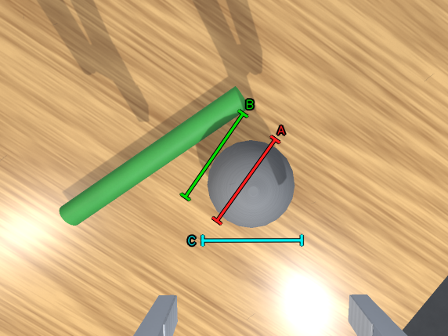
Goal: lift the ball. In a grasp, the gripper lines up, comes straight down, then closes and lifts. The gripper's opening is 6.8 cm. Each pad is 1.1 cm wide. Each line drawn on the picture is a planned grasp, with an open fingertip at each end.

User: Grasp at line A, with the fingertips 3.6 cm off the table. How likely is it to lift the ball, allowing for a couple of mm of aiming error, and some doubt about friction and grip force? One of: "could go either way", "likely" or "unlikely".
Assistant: likely
